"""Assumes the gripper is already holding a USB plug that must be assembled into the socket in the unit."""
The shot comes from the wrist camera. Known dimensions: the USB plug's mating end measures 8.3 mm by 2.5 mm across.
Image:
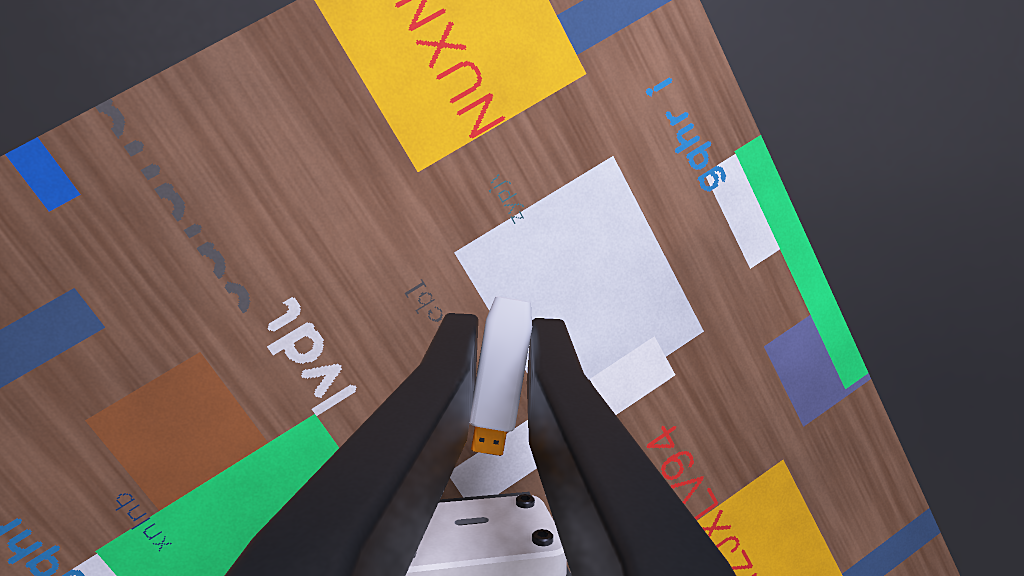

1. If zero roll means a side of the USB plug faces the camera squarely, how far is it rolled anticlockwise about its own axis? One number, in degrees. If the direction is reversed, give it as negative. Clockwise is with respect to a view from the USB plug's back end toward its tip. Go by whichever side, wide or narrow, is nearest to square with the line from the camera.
+1

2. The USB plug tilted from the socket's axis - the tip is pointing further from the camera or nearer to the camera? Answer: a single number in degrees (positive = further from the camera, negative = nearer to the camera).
-5

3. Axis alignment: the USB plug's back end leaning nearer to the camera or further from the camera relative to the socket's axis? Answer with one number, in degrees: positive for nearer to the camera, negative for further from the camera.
-5

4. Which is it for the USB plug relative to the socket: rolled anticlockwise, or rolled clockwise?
Clockwise

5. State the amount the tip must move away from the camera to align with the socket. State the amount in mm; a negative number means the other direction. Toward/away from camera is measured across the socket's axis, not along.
-2.7

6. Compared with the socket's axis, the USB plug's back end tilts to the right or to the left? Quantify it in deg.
9° right

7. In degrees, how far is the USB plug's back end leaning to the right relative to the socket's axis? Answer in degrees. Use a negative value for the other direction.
+9
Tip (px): (486, 452)
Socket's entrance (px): (471, 521)
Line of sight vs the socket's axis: 61°
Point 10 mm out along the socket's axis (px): (472, 483)
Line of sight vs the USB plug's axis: 73°
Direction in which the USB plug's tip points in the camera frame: [-0.17, 0.99, 0.02]
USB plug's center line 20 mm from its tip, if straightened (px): (487, 375)
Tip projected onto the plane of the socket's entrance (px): (486, 515)
